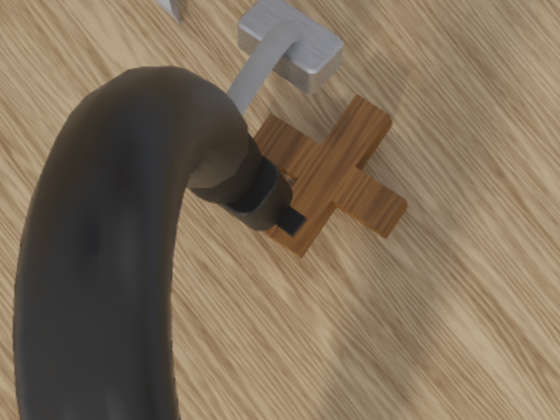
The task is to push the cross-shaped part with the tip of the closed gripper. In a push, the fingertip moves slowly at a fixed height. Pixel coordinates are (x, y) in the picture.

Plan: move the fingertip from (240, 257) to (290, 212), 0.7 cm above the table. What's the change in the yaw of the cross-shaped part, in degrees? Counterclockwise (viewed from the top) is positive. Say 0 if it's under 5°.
0
